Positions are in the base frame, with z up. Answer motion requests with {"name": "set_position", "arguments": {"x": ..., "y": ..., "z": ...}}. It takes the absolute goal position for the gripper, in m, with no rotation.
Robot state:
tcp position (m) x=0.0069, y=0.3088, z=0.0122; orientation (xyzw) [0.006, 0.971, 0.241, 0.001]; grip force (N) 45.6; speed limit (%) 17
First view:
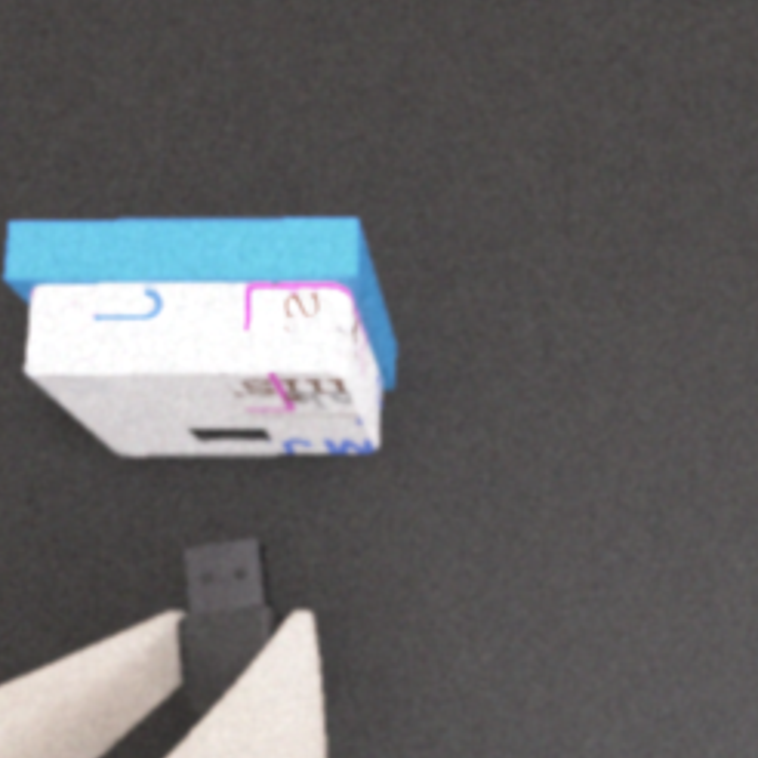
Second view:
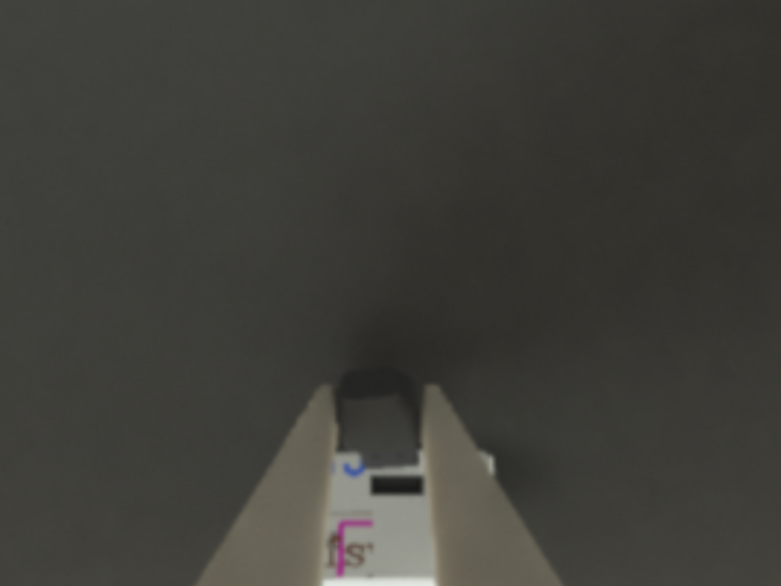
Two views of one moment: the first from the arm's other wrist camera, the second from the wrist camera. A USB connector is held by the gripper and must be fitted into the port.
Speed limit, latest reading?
17%
